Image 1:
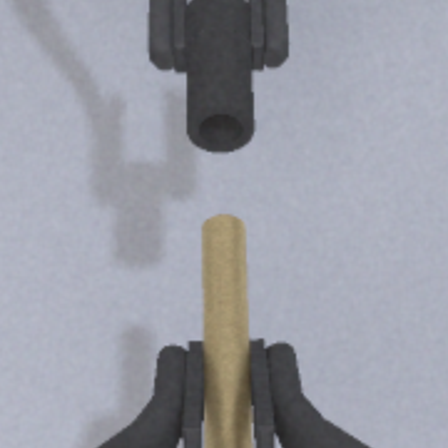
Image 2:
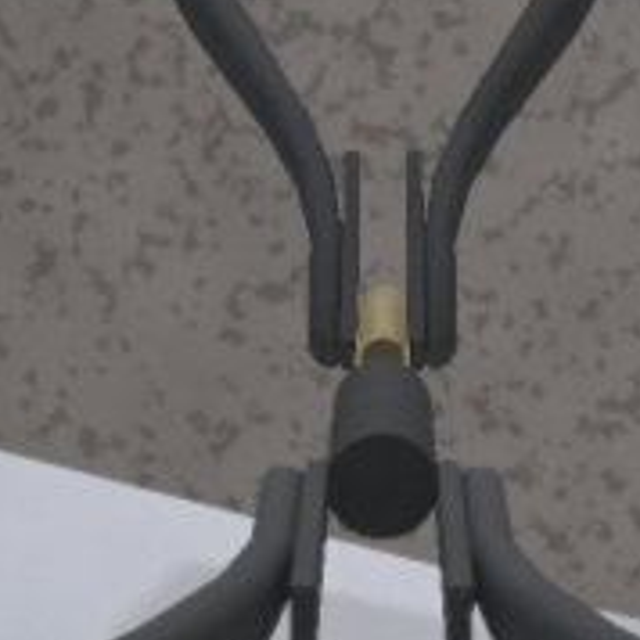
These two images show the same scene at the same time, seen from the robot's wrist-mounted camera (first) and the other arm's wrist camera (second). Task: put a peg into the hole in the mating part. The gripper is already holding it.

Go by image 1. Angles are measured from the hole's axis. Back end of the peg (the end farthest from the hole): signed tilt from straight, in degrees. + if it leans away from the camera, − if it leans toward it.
4.7°
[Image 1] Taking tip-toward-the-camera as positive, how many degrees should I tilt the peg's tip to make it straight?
-4.7 degrees
